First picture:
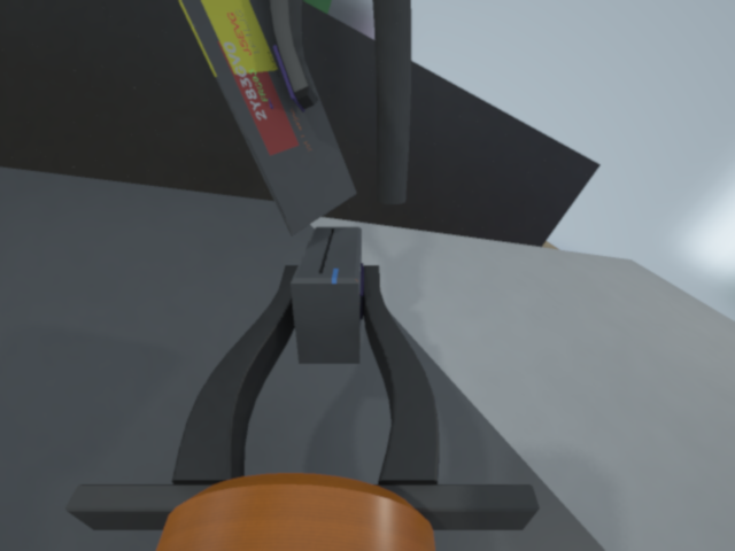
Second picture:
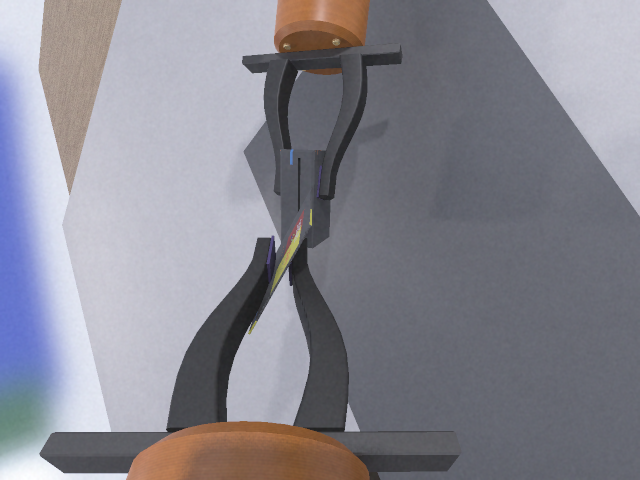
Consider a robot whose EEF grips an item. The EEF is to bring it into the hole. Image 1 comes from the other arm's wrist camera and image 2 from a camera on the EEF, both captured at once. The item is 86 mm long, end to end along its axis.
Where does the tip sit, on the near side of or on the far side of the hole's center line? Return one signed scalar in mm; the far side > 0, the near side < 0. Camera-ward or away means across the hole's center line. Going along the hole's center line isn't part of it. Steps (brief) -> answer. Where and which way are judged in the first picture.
The first picture: tip at (327, 212), hole at (327, 247)
The second picture: tip at (292, 224), hole at (298, 200)
Let g be the gap along the axis, d the offset away from the first picture's camera, and s the offset to the right in the first picture
s ≈ 0.9 mm
In the first picture it looks 15.9 mm out along the axis: 0.94 g + 0.34 d = 15.9
In the second picture it looks 13.1 mm across the axis (down is positive): 0.97 d - 0.22 s = 13.1
Solving: g = 12.0 mm, d = 13.7 mm
Final answer: 13.7
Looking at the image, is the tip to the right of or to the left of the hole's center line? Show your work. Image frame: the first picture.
Tip at (327, 212), hole at (327, 247)
Gap along the axis ≈ 11.9 mm
Pushed straight in, it lands at (329, 237)
Its miss has a component of 2.0 px right
Scale that way ≈ 2.23 px/mm
Offset = 2.0 / 2.23 = 0.9 mm
Final answer: right
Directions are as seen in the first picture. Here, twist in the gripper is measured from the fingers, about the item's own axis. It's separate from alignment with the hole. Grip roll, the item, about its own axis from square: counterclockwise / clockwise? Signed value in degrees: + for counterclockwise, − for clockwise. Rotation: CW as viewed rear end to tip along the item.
-28
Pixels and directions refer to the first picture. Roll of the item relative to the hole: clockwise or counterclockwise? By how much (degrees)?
clockwise, 28°
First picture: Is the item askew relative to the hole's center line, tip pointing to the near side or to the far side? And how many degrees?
near side, 6°
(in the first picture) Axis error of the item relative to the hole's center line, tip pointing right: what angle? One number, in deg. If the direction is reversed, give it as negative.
21
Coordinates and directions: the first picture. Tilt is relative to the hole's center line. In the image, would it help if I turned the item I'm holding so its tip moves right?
No
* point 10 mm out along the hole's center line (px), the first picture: (326, 225)
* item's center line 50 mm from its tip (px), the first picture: (278, 97)
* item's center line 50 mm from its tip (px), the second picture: (285, 251)
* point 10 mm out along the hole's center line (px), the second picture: (292, 202)
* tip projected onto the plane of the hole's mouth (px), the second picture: (299, 221)
